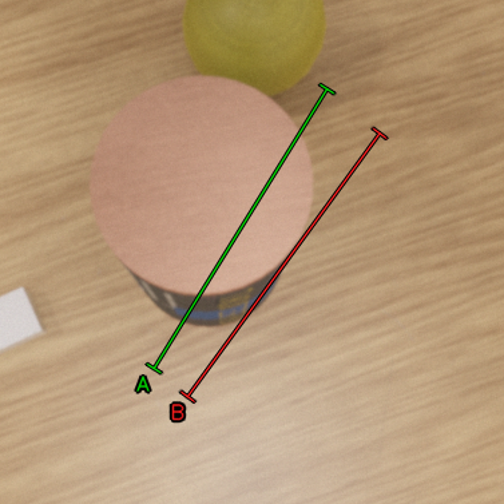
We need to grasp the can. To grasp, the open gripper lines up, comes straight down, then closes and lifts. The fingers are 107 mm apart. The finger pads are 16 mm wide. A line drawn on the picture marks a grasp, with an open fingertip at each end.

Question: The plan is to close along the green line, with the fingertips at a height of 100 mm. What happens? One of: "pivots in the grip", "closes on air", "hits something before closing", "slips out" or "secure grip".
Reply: secure grip
